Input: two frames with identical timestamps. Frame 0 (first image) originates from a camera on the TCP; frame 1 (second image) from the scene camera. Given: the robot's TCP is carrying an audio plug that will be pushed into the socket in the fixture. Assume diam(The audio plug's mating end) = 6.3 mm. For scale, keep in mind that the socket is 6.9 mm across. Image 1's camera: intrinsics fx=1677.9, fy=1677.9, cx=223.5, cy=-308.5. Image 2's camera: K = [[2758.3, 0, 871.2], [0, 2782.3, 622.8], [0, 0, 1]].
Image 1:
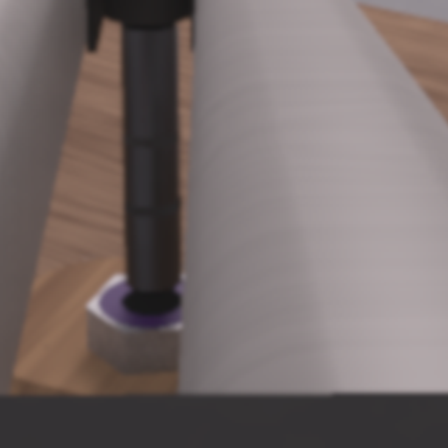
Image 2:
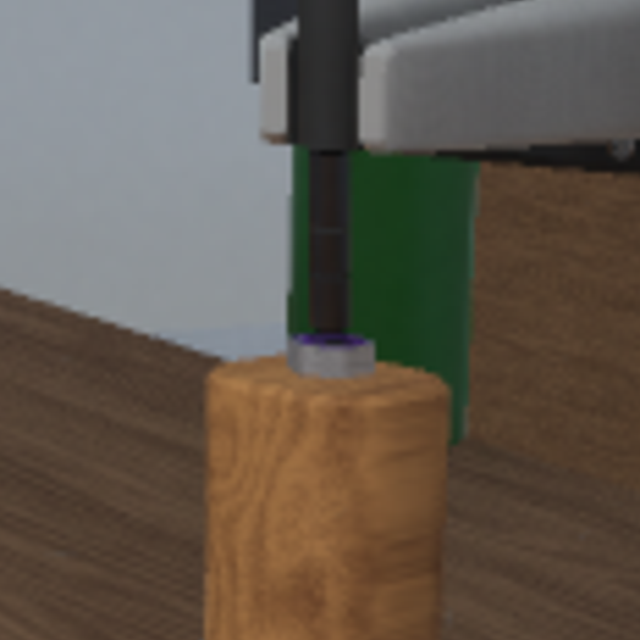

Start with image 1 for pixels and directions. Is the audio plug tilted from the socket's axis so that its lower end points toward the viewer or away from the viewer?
Toward
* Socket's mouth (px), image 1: (152, 301)
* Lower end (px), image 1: (153, 288)
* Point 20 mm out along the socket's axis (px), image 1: (150, 126)
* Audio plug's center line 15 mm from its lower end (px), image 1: (151, 152)
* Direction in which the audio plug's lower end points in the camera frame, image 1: [0.02, 1.00, 0.03]
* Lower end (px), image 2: (330, 330)
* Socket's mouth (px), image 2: (330, 340)
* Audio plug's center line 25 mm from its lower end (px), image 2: (329, 176)
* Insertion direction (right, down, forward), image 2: [-0.07, 0.96, 0.26]
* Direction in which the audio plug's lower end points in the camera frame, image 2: [-0.07, 0.93, 0.36]
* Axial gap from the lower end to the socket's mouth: 1.5 mm
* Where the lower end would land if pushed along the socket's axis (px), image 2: (330, 340)
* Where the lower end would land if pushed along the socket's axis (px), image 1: (153, 301)
